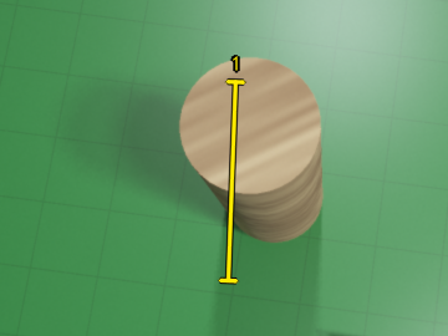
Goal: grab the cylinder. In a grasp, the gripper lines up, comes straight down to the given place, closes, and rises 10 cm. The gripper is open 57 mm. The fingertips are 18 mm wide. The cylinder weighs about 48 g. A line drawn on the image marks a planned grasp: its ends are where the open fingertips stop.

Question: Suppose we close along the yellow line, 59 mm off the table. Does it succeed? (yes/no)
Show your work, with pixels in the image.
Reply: Open fingertips: (228, 280) and (235, 82)
Way in: clear.
The fingers overlap it by 24 mm from their tips.
Width at the pads: 37 mm
Once gripped, the pads press on it head-on.
Weight: about 48 g
Center of mass: (264, 166), 8 mm horizontally from the middle of where it's gripped
The pads can hold that.
Answer: yes
